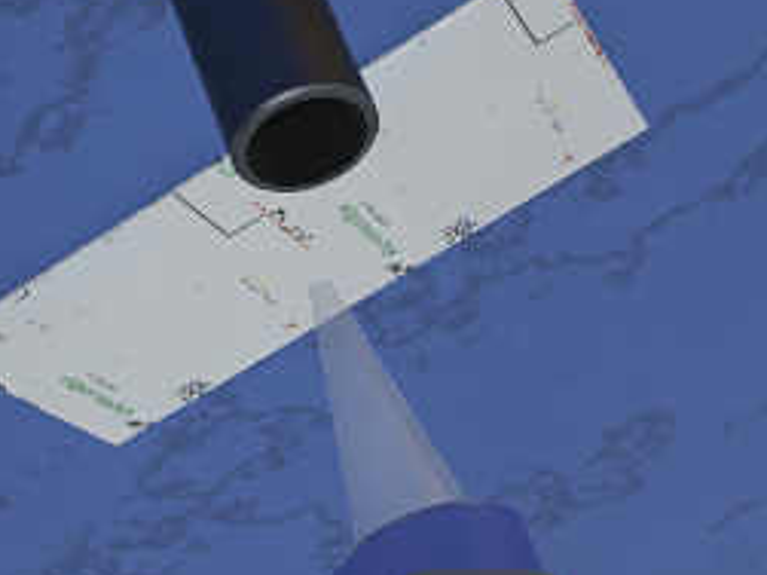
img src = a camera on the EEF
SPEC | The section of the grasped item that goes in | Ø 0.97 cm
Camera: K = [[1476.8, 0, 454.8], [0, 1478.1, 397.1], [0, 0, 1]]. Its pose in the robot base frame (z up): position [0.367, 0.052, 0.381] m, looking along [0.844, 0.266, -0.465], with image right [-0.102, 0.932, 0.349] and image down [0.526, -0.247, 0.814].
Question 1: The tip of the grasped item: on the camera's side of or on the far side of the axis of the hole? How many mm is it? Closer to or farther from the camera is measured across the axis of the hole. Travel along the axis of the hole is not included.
Camera's side, 5.2 mm
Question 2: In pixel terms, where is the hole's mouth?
(307, 143)
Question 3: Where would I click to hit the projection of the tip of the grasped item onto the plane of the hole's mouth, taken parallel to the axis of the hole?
(255, 123)
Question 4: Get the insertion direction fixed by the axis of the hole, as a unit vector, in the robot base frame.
[0.00, 0.00, -1.00]
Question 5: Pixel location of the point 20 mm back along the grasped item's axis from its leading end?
(399, 489)
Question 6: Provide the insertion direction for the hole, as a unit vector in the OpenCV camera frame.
[-0.35, -0.81, 0.47]
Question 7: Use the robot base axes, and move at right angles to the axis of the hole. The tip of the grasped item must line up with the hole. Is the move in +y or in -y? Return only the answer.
+y
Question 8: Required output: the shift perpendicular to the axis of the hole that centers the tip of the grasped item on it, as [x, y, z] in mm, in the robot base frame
[4.1, 4.9, 0.0]
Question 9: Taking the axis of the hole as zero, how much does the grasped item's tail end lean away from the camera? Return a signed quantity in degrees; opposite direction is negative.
0
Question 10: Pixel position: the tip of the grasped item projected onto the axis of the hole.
(372, 302)
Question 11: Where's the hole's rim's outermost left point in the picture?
(248, 166)
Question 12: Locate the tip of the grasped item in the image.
(320, 287)
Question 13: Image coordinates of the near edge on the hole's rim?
(292, 103)
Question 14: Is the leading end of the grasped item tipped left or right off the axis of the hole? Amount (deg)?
0°
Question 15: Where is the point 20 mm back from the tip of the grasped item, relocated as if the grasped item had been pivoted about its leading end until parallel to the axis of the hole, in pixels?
(399, 489)
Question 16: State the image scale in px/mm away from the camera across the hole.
6.9
